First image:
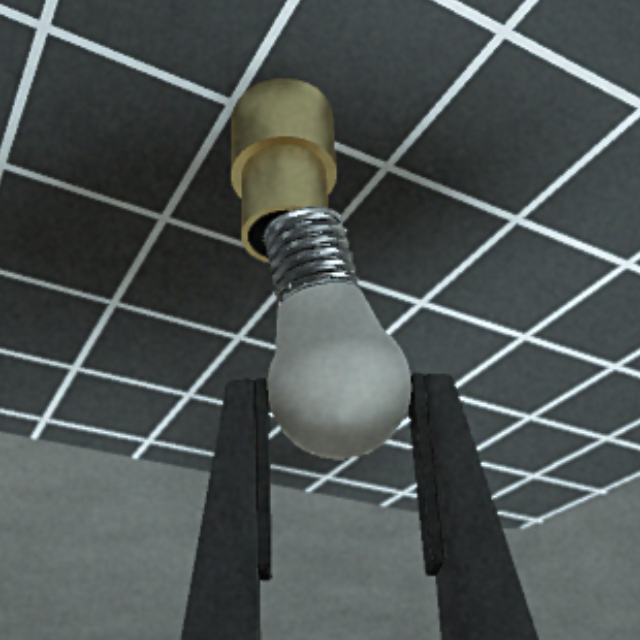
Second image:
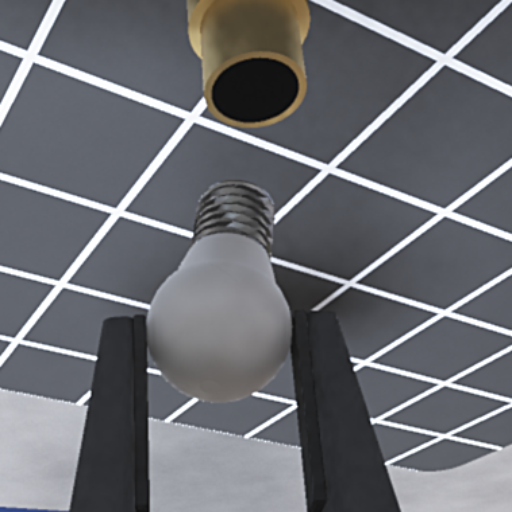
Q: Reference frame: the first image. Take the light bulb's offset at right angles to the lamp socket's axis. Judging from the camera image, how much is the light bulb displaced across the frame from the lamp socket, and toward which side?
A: 3 mm toward the right
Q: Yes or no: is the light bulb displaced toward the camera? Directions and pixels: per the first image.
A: Yes
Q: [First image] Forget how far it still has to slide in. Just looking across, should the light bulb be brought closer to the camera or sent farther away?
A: farther away
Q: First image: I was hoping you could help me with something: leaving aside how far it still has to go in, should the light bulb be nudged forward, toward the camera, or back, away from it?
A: back
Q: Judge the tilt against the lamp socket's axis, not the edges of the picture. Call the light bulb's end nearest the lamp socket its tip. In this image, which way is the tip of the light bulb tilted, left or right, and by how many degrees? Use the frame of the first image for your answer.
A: Left, 10 degrees
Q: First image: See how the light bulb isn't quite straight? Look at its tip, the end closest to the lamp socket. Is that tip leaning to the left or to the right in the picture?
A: Left
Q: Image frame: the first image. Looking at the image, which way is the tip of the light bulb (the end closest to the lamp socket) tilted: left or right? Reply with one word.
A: left
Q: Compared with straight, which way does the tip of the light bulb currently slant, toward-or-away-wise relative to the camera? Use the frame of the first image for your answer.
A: Toward the camera
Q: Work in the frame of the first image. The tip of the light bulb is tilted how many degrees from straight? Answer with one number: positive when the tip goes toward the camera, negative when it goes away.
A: +11°
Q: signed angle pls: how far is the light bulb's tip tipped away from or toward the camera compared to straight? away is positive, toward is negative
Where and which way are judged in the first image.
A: -11°
